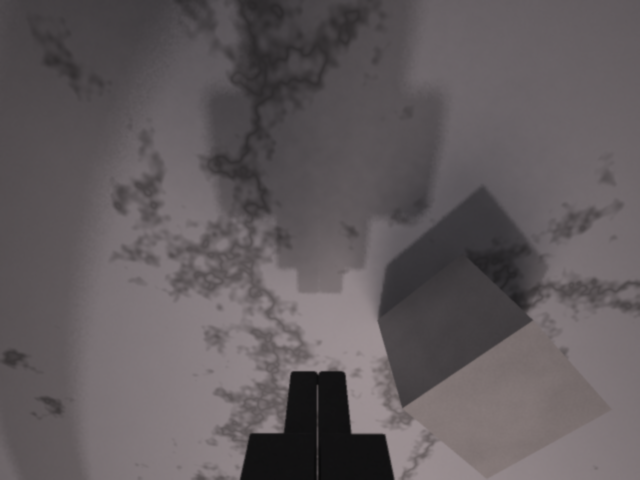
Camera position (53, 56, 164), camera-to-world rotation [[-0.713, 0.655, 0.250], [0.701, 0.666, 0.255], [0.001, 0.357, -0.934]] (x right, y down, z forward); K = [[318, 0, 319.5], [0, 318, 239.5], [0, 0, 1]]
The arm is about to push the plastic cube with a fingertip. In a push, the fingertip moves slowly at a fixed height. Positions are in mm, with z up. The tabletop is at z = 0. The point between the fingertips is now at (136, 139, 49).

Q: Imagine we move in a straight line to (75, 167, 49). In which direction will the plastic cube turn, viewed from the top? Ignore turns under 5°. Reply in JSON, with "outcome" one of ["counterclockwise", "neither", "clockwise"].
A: {"outcome": "clockwise"}

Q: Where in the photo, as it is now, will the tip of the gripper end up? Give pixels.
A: (459, 345)

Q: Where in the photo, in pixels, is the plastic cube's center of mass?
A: (473, 356)
